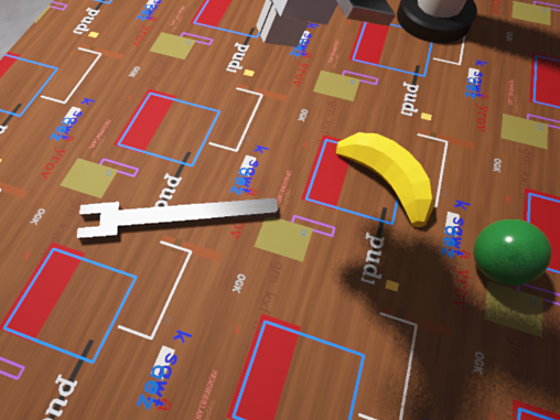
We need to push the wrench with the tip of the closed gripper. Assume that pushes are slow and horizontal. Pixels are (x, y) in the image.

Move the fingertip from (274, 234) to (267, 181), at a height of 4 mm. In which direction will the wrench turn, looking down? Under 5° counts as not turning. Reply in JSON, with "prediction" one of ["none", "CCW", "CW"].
{"prediction": "CCW"}

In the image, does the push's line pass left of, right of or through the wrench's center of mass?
Right of it

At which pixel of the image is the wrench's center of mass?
(170, 215)

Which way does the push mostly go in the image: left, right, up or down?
up
